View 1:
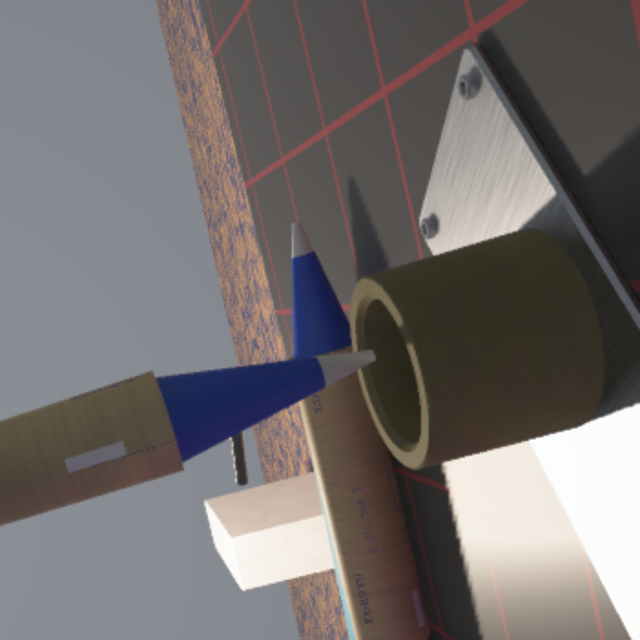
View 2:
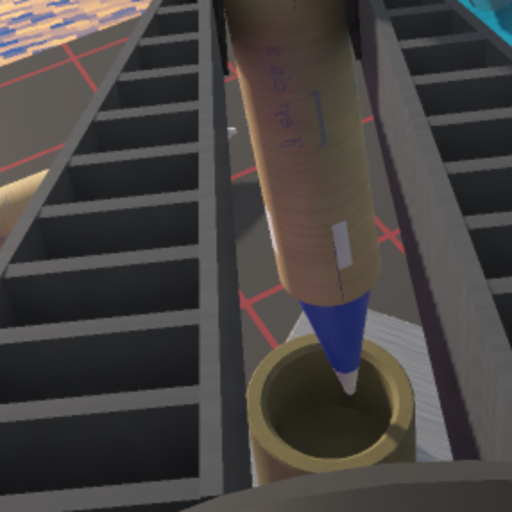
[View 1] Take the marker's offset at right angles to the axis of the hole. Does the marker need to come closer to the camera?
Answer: No.

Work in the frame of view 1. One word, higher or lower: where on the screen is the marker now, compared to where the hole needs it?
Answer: higher

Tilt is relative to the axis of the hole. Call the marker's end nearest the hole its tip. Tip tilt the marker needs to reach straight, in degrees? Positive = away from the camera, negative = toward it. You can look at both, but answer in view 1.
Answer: +3.2°

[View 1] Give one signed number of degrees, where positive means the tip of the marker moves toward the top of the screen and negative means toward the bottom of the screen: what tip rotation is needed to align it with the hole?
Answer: -2.0

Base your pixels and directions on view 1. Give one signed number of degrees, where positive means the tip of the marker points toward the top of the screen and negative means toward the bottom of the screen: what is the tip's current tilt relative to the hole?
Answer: 2.0
